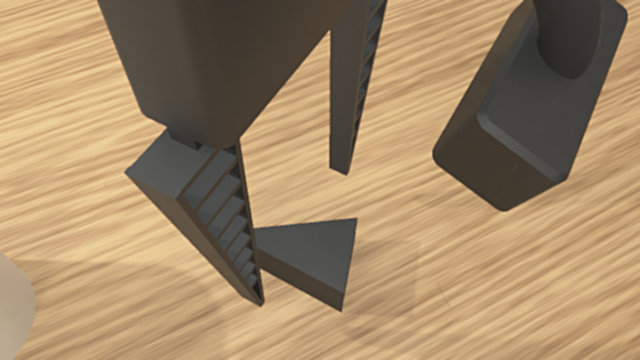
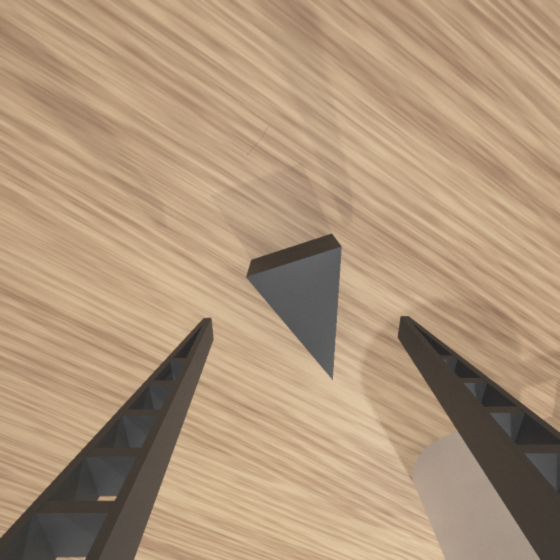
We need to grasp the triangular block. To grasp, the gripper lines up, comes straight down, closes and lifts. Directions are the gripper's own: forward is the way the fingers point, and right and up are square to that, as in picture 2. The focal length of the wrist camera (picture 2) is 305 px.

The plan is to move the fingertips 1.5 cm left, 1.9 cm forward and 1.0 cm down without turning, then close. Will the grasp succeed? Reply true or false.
true
